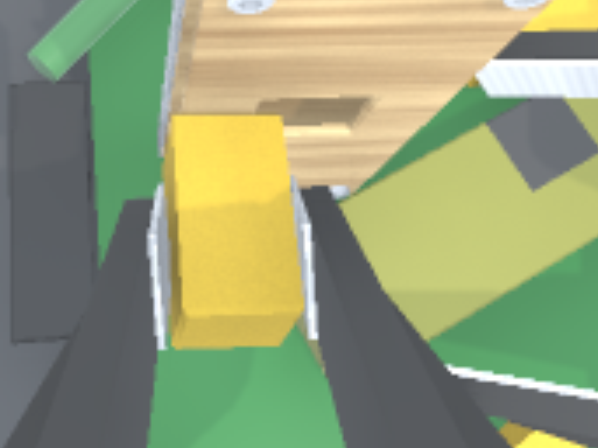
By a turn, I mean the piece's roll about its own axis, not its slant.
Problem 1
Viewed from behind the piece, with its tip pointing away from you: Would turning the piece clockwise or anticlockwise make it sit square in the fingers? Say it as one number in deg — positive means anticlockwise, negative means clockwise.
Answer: 10
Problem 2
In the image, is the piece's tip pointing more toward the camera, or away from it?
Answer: away
